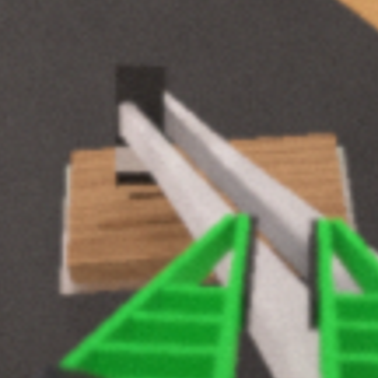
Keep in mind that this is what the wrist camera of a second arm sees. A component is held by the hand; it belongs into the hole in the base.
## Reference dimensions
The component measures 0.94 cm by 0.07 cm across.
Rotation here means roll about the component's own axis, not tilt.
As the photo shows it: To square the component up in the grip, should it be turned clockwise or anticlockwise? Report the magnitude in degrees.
anticlockwise, 27.6°
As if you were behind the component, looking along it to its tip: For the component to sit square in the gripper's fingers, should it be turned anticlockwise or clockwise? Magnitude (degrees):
anticlockwise, 27.6°
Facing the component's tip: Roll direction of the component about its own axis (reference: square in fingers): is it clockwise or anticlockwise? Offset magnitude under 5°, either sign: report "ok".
anticlockwise
